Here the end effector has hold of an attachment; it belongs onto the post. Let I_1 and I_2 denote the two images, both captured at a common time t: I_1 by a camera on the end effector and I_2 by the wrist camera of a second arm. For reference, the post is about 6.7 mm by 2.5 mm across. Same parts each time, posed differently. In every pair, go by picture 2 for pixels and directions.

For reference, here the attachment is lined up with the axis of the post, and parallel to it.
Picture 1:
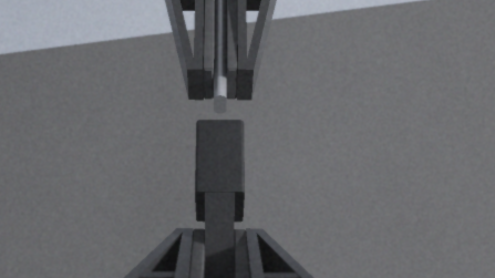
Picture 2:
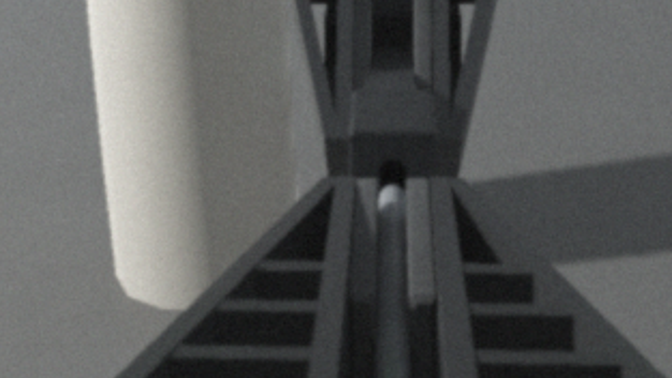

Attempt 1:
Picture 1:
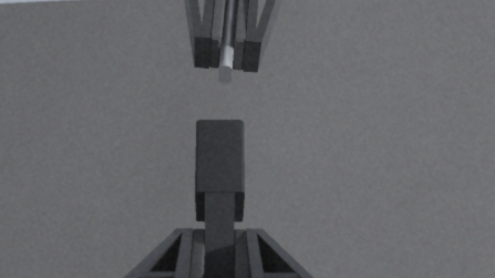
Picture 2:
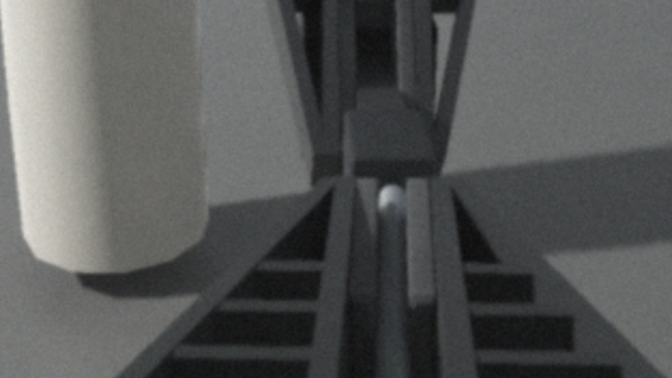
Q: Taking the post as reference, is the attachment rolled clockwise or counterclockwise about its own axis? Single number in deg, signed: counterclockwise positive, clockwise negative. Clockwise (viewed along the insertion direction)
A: 1.7
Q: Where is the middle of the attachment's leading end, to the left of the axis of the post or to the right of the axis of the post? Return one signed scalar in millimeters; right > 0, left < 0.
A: -0.1
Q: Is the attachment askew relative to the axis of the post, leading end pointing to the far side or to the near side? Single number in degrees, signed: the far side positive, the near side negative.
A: 2.7
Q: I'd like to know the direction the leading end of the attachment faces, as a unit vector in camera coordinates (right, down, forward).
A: [0.01, 0.25, -0.97]
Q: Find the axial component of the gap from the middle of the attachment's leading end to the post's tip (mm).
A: 11.5

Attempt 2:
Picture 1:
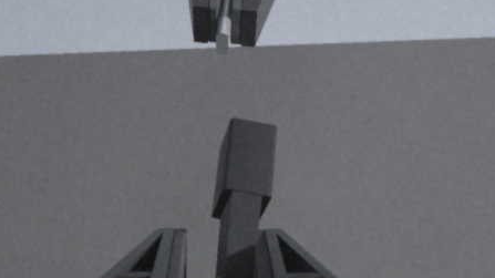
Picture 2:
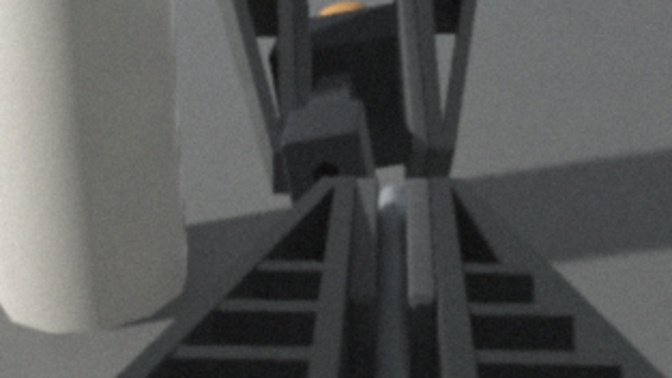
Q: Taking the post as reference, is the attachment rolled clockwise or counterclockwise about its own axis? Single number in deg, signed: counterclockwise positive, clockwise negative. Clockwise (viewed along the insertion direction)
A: -10.1
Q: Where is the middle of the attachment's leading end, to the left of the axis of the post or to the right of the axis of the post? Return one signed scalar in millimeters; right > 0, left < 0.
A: -6.6
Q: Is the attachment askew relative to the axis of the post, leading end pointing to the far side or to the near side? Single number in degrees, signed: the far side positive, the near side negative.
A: -3.5
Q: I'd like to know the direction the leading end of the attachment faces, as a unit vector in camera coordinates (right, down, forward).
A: [-0.07, 0.14, -0.99]
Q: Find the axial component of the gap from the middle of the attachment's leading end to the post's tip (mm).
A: 19.3

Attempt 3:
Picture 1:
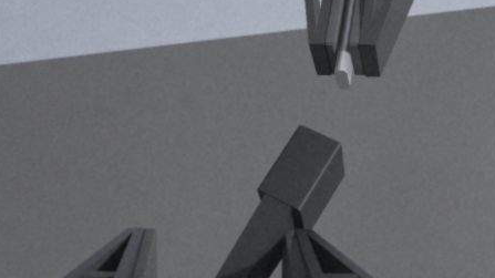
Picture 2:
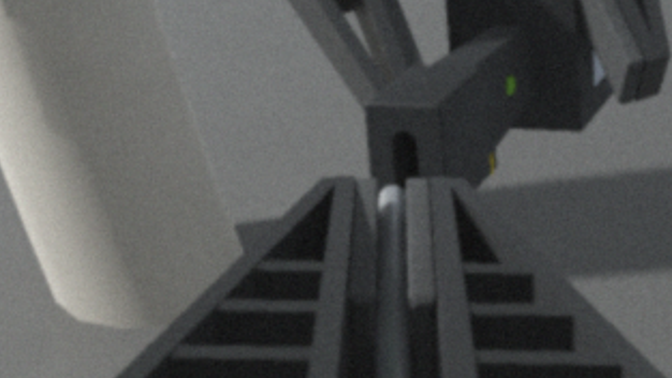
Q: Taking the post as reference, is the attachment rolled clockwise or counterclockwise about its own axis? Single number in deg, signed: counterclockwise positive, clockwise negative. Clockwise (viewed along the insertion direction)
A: -4.6
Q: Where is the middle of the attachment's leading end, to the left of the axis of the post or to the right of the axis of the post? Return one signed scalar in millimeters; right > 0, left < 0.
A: 1.4
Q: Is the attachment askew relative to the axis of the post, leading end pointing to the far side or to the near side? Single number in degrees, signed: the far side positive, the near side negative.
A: 1.3
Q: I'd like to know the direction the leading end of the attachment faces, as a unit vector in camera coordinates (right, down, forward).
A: [-0.42, 0.21, -0.88]
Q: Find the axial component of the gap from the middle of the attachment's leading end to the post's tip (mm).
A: 16.1

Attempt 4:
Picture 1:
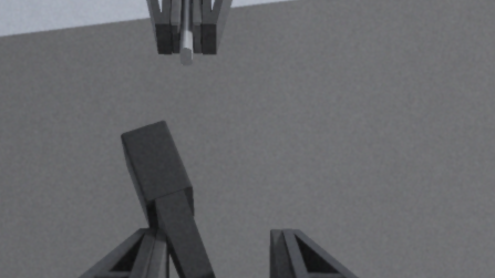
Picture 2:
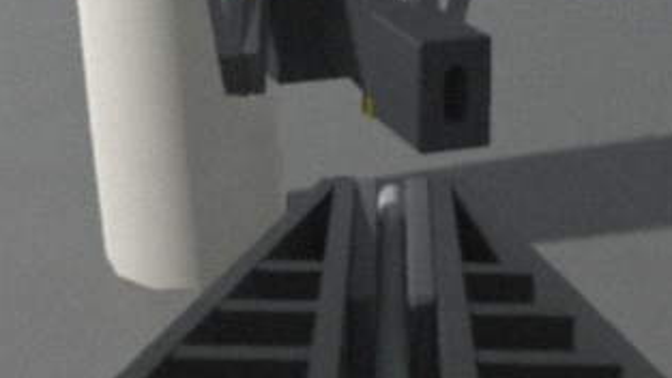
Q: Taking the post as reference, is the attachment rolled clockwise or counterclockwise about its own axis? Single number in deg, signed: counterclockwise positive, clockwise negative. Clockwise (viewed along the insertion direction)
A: 0.0
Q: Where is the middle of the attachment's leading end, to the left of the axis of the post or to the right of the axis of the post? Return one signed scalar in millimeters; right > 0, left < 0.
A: 7.4
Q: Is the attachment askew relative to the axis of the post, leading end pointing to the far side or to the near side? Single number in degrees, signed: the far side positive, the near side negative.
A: 2.2
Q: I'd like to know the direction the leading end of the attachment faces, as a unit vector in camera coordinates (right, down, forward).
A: [0.30, 0.20, -0.93]
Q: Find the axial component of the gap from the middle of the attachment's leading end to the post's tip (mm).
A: 24.3

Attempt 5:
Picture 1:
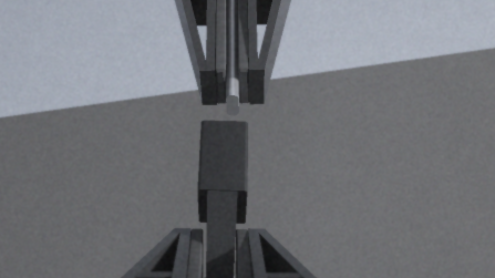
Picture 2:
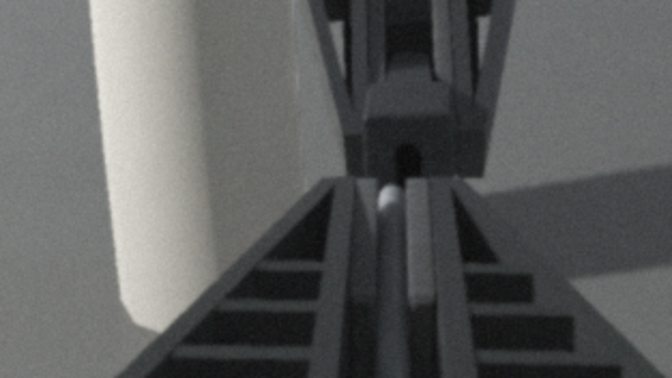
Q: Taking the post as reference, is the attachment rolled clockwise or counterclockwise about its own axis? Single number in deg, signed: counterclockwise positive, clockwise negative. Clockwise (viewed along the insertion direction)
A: -2.2
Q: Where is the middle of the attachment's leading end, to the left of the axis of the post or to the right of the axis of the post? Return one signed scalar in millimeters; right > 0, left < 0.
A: 1.6
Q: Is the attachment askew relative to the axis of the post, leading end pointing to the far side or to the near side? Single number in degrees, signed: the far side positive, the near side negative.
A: -3.4
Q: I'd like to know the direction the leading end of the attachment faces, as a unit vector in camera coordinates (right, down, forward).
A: [-0.09, 0.14, -0.99]
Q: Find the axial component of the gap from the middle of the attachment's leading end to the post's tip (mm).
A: 9.0
